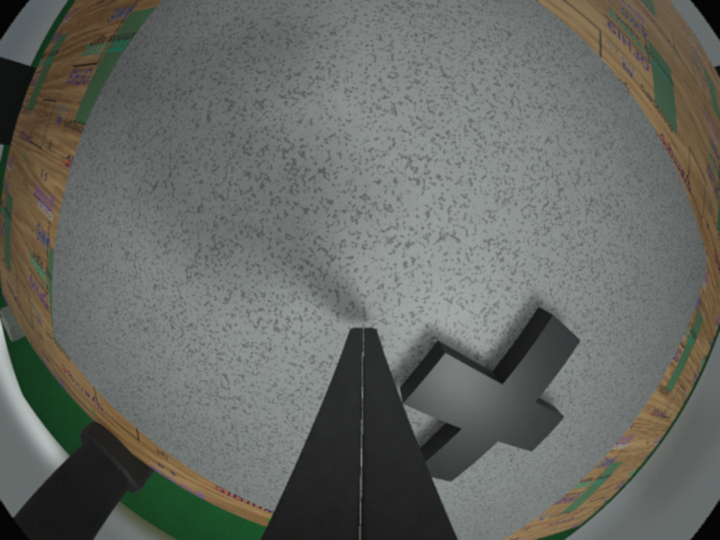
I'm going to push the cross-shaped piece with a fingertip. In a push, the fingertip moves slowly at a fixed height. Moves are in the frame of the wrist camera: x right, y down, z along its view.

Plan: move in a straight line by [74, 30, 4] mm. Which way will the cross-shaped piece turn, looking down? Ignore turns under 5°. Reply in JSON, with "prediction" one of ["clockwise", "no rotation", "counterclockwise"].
{"prediction": "clockwise"}
